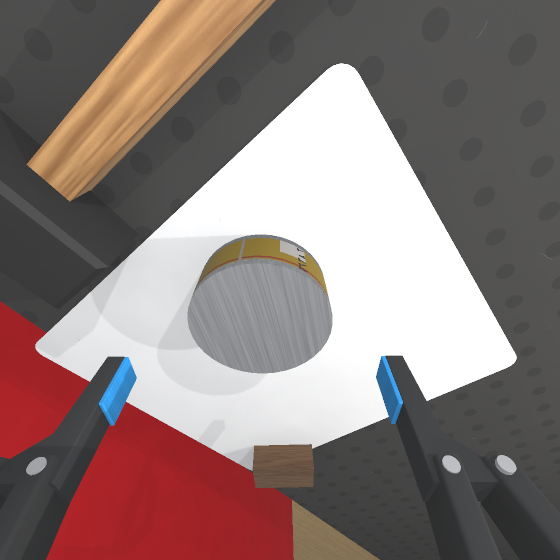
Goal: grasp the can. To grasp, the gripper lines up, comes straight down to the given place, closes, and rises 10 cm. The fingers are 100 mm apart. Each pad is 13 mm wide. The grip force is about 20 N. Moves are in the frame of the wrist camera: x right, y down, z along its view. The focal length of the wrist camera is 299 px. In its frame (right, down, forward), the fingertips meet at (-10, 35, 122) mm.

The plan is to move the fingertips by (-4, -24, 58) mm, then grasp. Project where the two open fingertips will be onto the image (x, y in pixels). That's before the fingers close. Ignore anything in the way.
(174, 299) and (339, 298)

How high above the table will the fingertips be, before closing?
23 mm

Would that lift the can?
Yes
